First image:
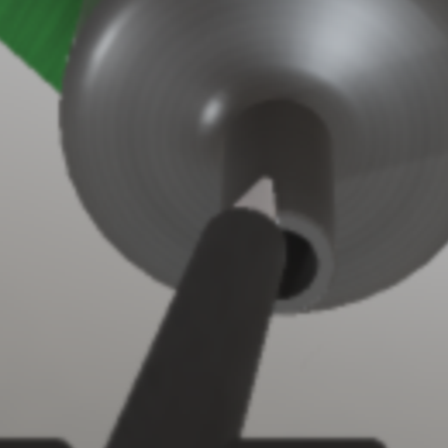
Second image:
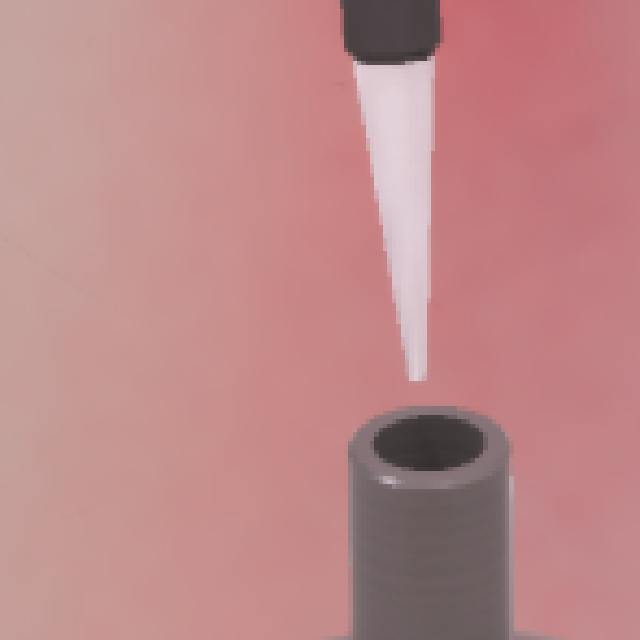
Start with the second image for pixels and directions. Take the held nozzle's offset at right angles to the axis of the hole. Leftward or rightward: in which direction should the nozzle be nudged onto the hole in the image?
Rightward
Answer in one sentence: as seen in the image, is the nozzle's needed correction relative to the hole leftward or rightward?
Its needed correction is rightward.
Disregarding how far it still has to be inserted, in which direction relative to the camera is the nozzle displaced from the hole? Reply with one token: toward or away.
away
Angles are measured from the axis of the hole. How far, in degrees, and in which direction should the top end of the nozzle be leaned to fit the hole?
3° to the right
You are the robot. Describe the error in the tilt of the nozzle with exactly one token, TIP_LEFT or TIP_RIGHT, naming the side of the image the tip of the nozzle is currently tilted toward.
TIP_RIGHT
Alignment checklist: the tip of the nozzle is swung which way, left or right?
right
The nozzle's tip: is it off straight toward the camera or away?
Toward, by 16°.
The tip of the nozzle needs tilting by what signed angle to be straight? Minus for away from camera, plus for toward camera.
-16°
